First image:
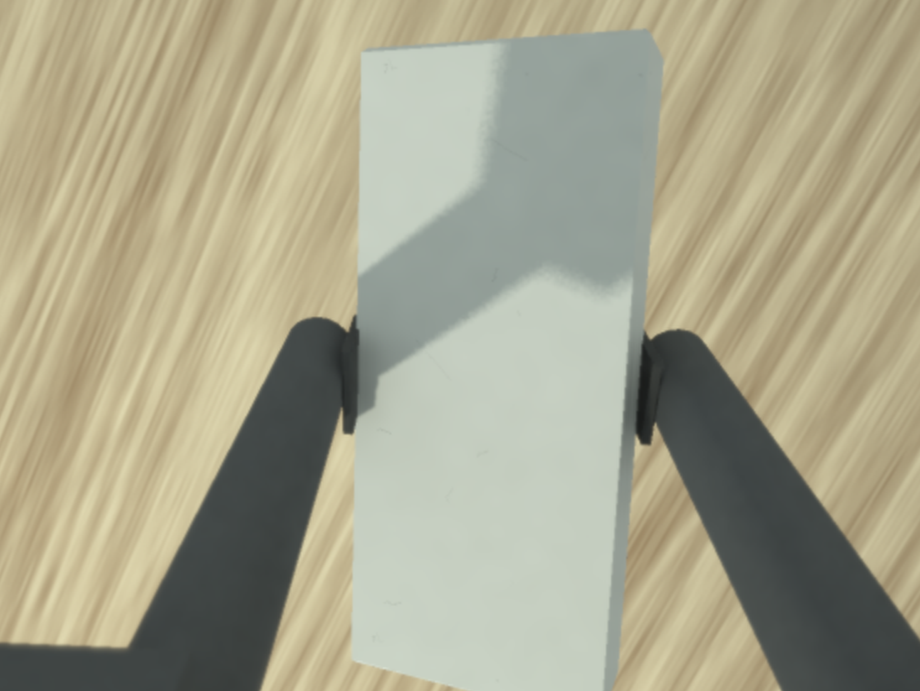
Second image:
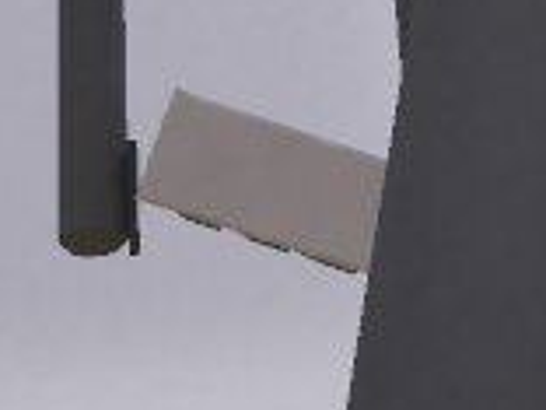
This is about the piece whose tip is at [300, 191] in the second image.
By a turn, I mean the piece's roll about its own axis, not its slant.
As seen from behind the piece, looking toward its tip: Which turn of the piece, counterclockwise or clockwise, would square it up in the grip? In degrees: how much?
Clockwise, 21°

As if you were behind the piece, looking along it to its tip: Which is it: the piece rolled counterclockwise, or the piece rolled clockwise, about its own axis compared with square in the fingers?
Counterclockwise

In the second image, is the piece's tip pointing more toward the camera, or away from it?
Toward

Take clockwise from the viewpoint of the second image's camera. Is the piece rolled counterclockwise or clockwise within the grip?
Clockwise
